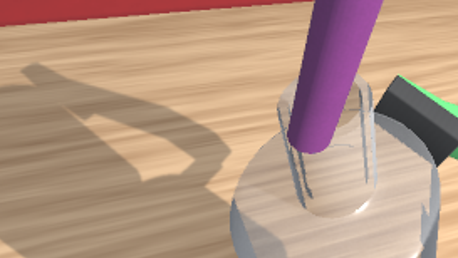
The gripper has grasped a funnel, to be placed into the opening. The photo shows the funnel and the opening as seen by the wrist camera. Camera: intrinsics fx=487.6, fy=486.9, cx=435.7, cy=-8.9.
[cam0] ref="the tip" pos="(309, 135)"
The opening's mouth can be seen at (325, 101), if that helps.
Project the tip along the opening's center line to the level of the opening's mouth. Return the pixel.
(310, 140)
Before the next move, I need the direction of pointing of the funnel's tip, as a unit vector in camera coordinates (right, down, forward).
[-0.32, 0.79, 0.52]
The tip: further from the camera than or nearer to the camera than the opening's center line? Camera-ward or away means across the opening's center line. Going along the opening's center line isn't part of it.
nearer
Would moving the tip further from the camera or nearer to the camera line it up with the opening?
further
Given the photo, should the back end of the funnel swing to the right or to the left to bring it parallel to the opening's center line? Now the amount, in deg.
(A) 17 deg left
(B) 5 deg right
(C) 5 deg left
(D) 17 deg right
A
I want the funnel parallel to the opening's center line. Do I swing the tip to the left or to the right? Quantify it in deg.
right, 17 deg
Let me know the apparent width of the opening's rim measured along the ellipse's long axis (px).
75 px
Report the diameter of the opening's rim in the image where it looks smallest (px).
55 px
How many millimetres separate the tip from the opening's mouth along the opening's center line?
2 mm
